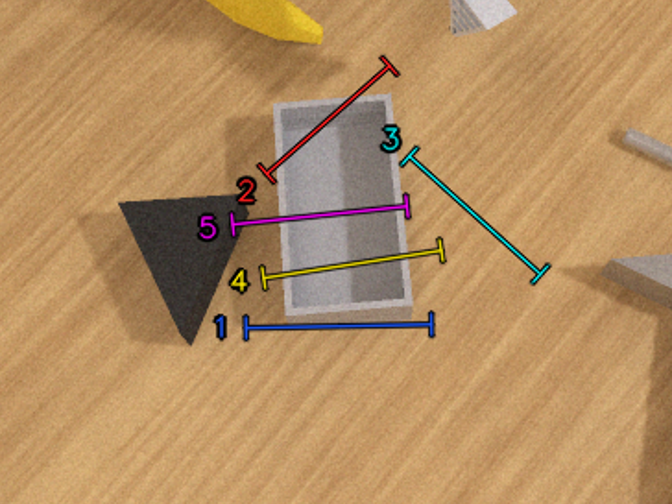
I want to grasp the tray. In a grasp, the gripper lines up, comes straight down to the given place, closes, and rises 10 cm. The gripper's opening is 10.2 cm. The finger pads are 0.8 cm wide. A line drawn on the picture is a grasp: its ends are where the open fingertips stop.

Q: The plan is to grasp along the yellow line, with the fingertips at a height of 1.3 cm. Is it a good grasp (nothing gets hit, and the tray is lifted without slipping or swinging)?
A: Yes
